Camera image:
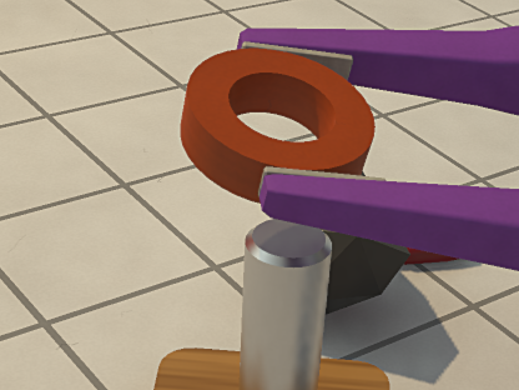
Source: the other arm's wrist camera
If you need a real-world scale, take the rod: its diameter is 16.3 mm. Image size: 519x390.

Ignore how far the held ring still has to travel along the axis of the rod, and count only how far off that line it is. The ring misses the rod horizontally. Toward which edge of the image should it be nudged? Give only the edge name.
right

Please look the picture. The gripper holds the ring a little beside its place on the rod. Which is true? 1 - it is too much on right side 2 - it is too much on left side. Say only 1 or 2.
2

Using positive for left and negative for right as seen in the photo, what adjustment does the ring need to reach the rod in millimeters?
-4.0 mm

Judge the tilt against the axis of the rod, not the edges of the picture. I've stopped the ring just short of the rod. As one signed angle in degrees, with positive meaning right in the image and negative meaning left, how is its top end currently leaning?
9°

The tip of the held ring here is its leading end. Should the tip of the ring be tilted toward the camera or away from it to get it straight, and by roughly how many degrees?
Toward the camera, 10°
